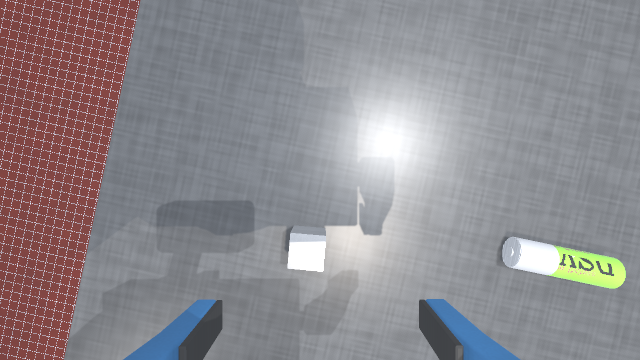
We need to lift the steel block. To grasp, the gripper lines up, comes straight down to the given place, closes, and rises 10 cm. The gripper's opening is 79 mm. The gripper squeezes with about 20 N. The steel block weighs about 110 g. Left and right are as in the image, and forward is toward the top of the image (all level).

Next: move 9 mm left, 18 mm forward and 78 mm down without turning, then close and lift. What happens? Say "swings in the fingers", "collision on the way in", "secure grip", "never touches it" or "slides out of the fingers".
secure grip
